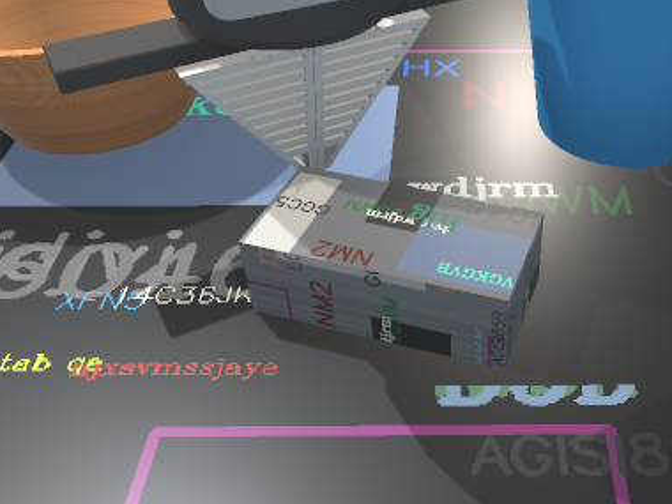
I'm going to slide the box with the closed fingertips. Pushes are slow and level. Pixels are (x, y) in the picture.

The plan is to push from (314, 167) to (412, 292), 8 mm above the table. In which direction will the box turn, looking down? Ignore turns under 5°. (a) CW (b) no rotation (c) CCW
c
